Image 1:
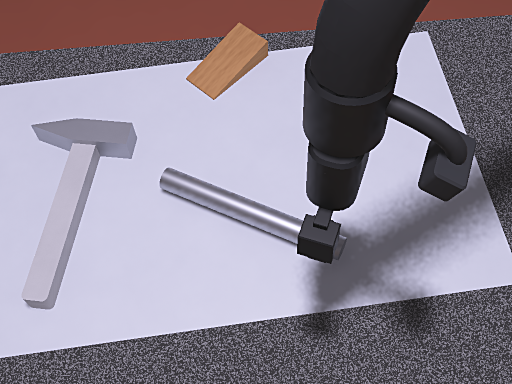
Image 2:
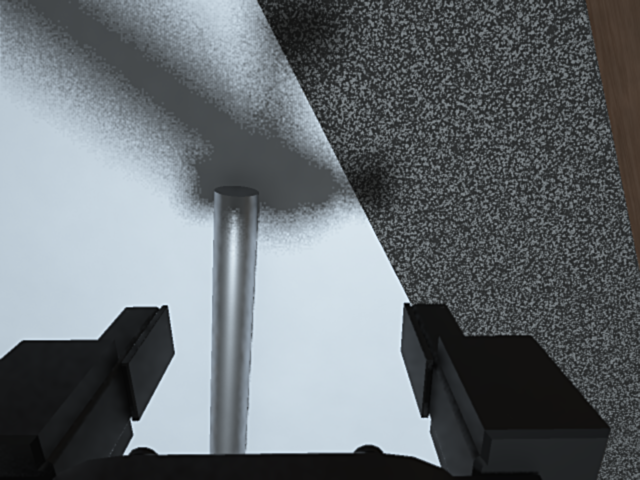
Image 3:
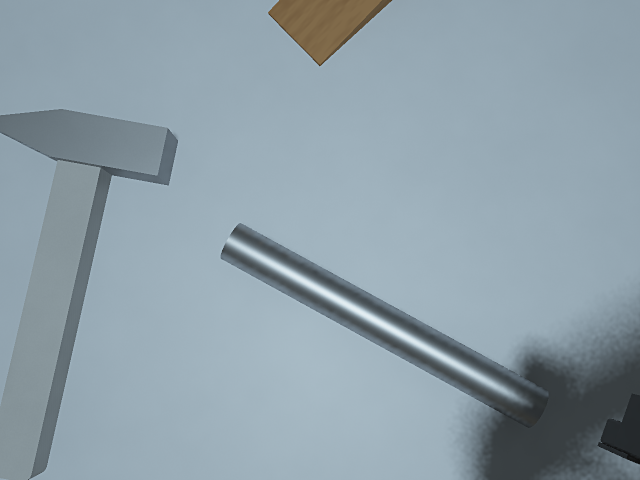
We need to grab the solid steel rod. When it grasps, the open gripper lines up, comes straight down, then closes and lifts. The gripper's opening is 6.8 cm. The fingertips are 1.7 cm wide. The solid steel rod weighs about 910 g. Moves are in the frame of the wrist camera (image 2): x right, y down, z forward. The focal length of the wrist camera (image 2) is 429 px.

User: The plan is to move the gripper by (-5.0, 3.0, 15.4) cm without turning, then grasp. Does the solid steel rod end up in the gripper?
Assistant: No
